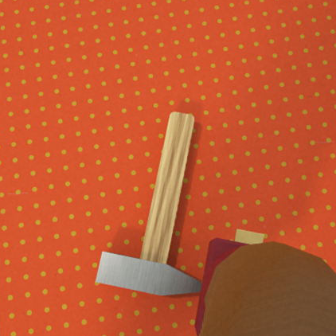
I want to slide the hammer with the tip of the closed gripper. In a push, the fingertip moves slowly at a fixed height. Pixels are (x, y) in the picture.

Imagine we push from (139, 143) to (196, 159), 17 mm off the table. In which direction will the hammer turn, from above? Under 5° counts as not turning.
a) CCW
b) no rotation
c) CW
c
